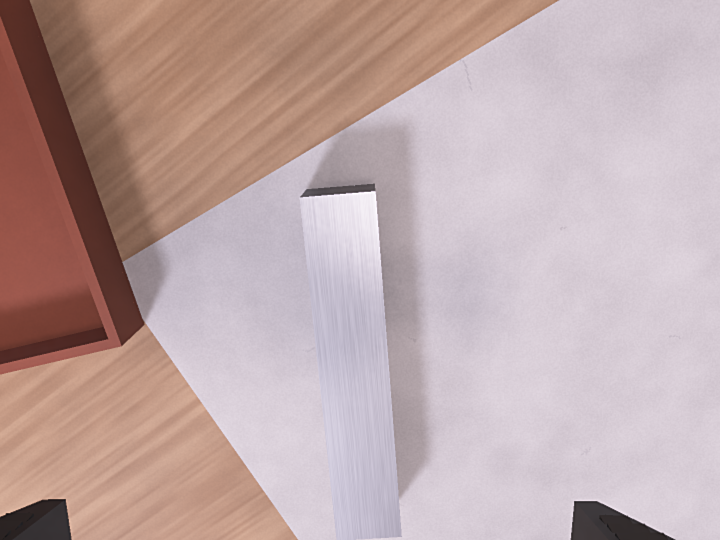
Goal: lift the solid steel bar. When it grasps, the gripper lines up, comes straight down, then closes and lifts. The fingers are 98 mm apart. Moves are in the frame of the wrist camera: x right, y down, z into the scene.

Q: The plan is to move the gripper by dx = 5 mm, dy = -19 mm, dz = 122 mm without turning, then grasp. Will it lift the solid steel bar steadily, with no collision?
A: Yes.

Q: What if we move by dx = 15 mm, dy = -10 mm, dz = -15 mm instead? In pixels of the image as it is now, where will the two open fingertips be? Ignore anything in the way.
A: (119, 516) and (692, 518)

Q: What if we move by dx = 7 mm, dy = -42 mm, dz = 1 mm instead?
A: (109, 324) and (603, 323)
